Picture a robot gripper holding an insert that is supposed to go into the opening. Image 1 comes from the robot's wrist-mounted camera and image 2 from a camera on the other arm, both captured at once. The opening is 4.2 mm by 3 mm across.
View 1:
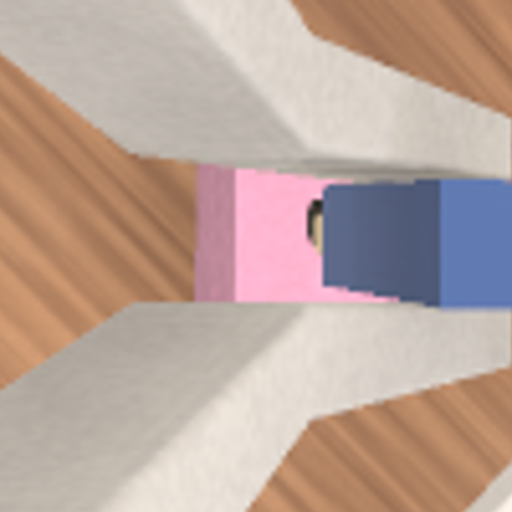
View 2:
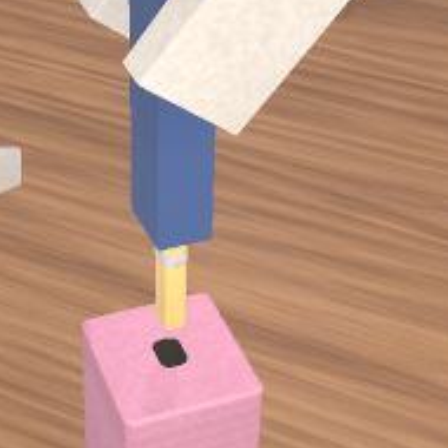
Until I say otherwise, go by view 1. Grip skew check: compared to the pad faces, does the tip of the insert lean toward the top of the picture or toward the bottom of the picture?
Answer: Up
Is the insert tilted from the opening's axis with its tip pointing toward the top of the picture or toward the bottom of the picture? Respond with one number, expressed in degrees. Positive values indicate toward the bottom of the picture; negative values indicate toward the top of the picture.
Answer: -2.5
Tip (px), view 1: [329, 234]
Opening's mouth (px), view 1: [326, 223]
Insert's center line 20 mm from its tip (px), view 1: [380, 237]
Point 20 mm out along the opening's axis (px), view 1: [376, 213]
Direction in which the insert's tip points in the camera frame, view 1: [-0.37, -0.04, 0.93]
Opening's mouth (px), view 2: [169, 352]
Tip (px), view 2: [170, 318]
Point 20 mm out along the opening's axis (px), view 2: [173, 195]
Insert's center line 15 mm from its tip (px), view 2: [171, 196]
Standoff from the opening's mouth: 3.7 mm
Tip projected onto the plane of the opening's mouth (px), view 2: [169, 344]
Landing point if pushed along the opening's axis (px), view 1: [321, 235]
